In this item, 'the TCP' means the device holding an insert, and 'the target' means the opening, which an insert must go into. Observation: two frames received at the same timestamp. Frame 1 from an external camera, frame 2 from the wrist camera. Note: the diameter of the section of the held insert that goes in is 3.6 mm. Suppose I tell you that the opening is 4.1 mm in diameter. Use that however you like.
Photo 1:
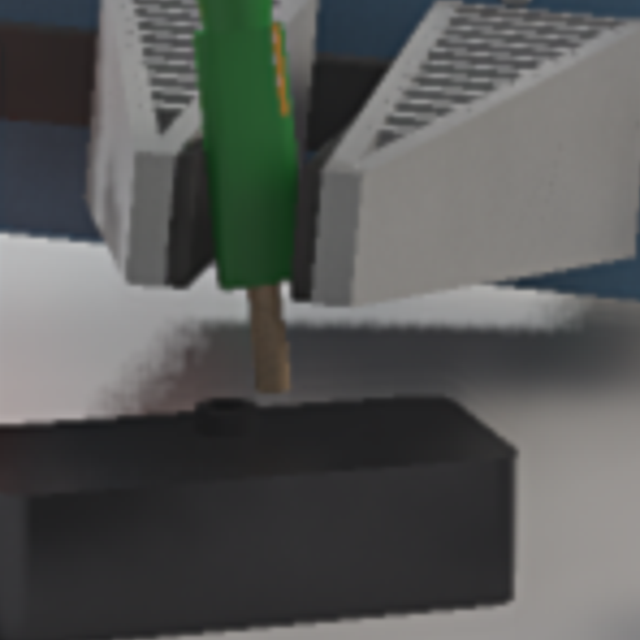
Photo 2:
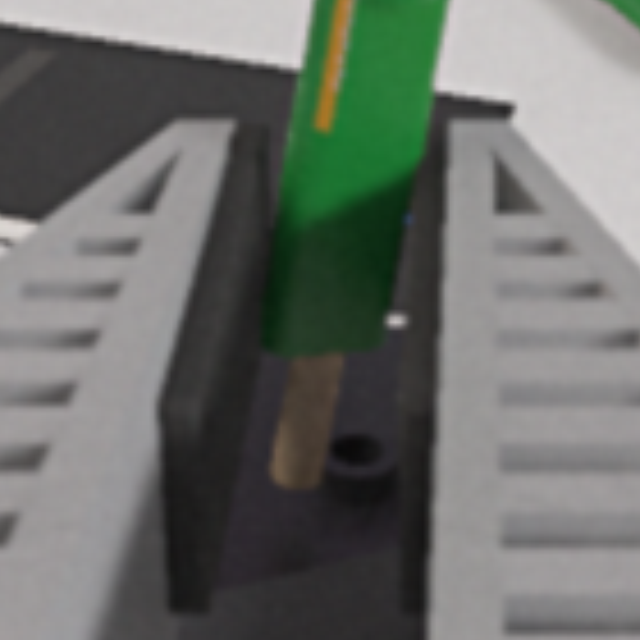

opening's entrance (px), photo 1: [226, 405]
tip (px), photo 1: [273, 389]
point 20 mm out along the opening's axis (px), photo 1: [229, 214]
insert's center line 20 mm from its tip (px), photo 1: [255, 201]
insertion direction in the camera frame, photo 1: [-0.02, 1.00, 0.05]
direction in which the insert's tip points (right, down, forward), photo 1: [0.09, 0.99, 0.04]
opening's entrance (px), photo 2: [356, 449]
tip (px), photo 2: [296, 474]
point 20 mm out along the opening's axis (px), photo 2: [370, 209]
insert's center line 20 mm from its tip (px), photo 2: [340, 230]
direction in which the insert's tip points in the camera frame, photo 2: [-0.18, 0.94, 0.29]
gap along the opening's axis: 0.7 mm
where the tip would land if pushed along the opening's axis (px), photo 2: [295, 483]
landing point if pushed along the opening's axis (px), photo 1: [273, 396]
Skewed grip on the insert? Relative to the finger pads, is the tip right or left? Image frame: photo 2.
left
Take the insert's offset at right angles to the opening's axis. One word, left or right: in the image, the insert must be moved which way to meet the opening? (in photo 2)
right
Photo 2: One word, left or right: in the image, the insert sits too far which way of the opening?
left
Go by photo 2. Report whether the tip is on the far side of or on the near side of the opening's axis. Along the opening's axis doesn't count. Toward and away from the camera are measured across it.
near side
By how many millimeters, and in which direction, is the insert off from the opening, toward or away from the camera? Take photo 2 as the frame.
4.3 mm toward the camera
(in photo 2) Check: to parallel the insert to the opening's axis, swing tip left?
no
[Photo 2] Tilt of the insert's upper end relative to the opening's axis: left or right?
right
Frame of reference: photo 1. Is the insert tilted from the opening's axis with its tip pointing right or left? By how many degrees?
6° right
